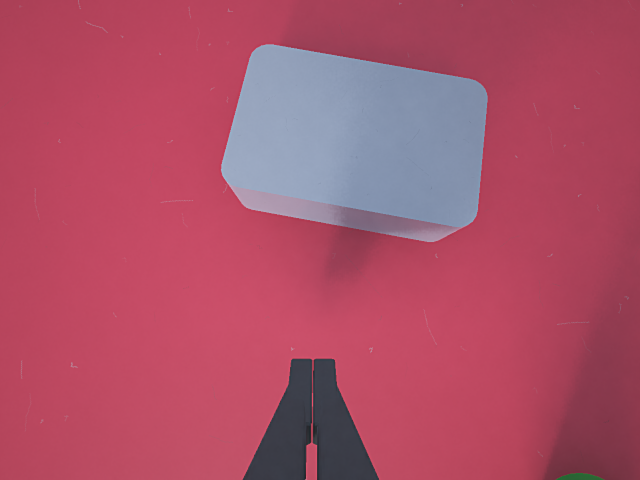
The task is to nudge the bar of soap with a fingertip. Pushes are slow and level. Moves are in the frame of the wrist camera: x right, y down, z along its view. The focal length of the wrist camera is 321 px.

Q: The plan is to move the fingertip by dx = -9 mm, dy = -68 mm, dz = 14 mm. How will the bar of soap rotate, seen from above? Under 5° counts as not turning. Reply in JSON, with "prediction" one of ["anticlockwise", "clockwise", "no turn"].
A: {"prediction": "clockwise"}

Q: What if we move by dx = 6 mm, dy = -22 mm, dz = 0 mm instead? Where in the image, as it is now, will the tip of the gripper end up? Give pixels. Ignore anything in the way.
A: (331, 297)
